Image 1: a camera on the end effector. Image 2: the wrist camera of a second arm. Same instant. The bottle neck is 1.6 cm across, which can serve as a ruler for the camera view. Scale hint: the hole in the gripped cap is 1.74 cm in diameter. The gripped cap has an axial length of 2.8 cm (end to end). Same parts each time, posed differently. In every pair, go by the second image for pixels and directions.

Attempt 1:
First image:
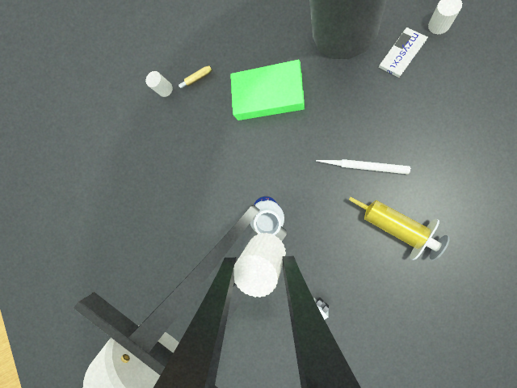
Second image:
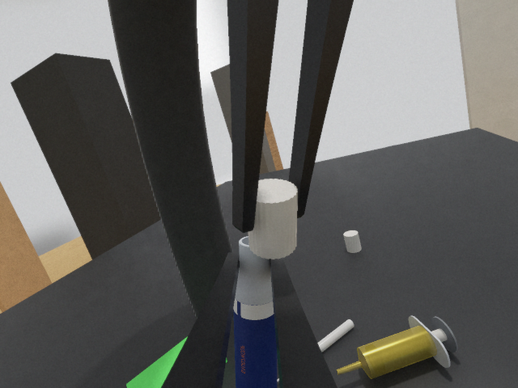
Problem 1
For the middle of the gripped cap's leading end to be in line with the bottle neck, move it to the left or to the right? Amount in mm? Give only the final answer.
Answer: left, 9 mm
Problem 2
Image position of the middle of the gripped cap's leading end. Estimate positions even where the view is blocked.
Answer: (272, 243)
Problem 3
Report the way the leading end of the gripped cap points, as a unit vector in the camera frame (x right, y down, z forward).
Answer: [0.05, 0.88, 0.47]

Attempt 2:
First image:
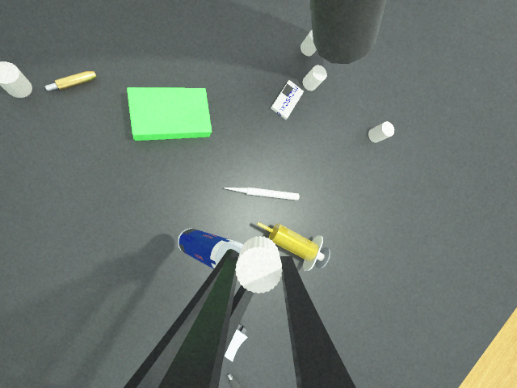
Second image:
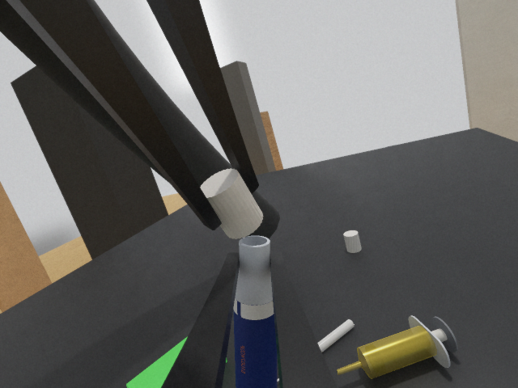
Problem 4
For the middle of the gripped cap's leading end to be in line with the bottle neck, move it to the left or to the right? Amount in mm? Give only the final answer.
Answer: right, 5 mm
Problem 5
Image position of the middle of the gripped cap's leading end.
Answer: (244, 223)
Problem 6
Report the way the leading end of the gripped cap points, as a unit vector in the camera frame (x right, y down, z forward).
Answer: [0.42, 0.74, 0.52]
